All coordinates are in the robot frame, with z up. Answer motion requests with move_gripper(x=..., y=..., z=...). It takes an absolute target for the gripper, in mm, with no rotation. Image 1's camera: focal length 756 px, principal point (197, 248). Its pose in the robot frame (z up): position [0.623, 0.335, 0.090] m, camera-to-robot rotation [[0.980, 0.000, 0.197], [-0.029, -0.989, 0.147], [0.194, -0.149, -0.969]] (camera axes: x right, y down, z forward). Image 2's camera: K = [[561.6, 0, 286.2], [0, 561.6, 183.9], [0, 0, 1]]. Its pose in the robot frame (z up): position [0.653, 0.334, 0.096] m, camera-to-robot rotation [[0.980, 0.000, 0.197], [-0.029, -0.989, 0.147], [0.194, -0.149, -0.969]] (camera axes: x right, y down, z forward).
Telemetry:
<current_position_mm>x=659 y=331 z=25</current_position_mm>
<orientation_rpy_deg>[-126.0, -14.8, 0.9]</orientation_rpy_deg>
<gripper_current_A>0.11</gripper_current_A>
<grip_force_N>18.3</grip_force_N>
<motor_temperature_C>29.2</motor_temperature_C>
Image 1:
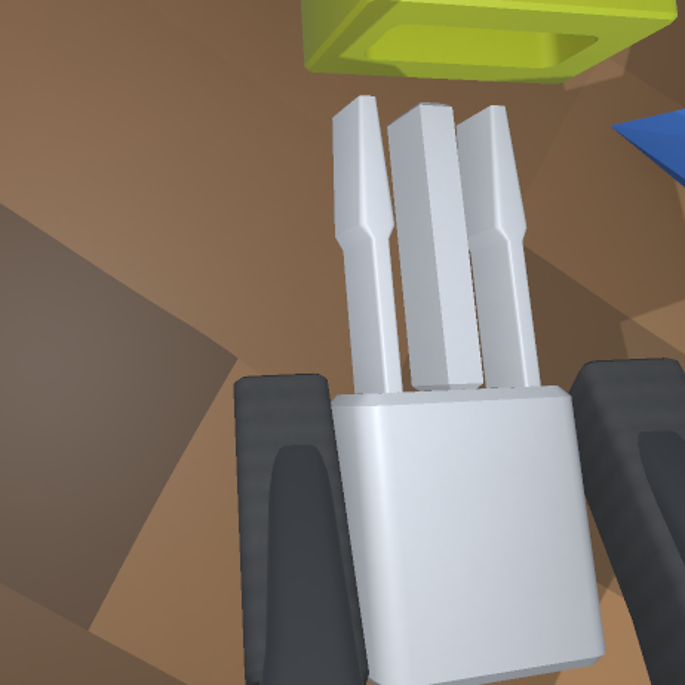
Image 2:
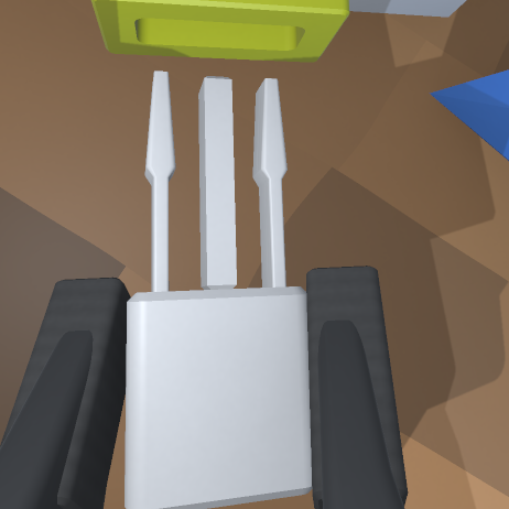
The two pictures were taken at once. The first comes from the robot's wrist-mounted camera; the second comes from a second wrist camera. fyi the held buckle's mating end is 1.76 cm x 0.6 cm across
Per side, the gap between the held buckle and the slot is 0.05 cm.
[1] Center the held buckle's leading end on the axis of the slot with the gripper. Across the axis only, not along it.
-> move_gripper(x=659, y=331, z=36)
